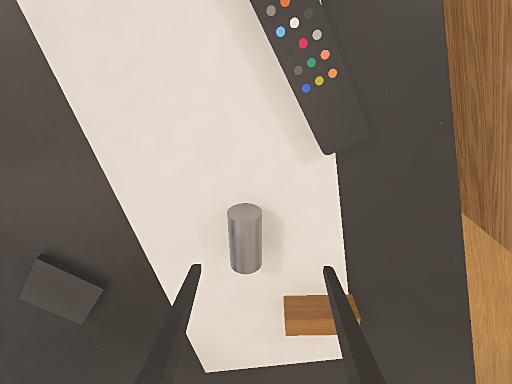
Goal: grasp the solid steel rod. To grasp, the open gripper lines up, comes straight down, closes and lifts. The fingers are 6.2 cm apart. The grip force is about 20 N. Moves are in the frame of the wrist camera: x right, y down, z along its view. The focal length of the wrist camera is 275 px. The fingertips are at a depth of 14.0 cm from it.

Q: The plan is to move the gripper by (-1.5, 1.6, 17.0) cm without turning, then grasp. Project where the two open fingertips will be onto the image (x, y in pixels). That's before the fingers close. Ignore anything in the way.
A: (218, 240) and (273, 241)

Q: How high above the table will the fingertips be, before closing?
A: 1.9 cm

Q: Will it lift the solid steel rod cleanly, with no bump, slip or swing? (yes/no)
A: yes

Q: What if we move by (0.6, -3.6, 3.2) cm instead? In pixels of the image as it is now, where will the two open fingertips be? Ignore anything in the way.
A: (220, 196) and (320, 197)

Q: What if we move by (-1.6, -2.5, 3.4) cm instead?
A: (186, 213) and (284, 214)

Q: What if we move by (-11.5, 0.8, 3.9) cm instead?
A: (37, 262) and (131, 263)

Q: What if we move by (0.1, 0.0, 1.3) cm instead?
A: (208, 260) and (320, 262)
